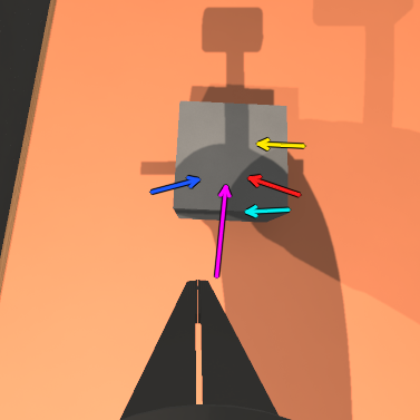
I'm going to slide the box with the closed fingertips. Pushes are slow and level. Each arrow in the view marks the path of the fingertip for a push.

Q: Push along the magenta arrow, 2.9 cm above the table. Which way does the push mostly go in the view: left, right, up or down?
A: up

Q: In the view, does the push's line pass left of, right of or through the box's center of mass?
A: Through it

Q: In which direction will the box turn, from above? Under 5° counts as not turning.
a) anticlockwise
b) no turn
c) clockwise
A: b
